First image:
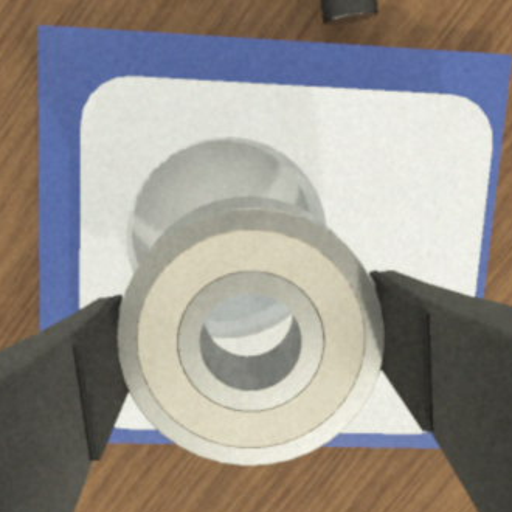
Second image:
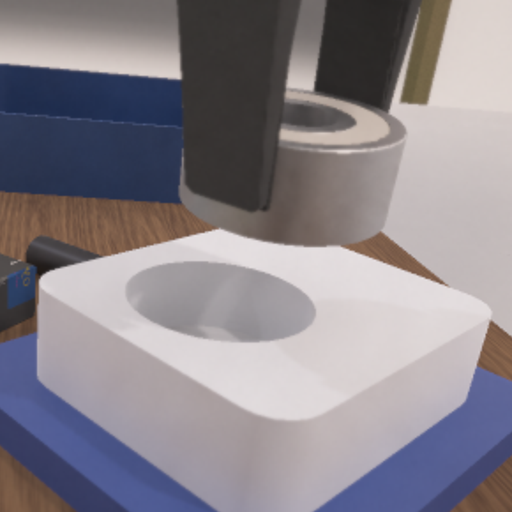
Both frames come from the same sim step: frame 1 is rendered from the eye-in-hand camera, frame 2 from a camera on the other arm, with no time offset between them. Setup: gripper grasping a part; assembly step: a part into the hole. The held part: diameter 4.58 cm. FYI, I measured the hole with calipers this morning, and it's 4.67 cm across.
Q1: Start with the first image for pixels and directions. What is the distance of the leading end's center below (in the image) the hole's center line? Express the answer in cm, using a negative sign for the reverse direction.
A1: 1.17
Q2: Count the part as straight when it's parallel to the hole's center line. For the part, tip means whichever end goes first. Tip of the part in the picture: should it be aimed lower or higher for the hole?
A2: lower
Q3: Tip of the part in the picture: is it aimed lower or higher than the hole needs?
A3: higher
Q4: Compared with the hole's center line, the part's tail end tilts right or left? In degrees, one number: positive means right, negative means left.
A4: -4
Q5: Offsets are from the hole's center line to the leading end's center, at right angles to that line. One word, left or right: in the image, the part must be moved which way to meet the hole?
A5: left
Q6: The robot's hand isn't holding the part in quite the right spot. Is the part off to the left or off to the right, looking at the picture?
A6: It's off to the right.
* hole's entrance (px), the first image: [228, 240]
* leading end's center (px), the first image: [247, 313]
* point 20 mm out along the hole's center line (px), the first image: [235, 250]
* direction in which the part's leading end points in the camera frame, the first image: [0.01, -0.25, 0.97]
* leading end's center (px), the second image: [281, 201]
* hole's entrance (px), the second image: [220, 297]
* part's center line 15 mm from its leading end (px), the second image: [292, 135]
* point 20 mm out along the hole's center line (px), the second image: [230, 219]
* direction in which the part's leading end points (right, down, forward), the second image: [-0.09, 0.86, 0.50]
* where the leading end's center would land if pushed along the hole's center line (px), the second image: [263, 312]
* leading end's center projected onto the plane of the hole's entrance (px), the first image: [236, 290]
